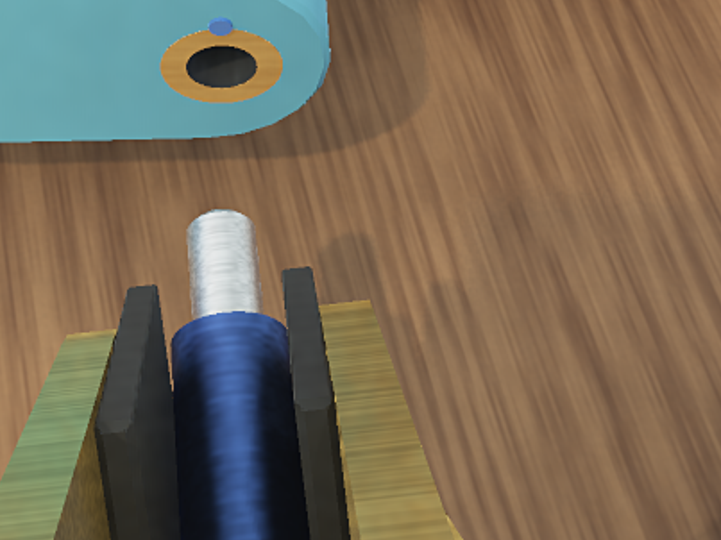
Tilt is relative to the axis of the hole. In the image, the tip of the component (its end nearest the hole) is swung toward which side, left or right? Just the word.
left
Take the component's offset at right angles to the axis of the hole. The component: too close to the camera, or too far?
Too close
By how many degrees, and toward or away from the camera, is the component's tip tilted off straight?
4 degrees, away from the camera.
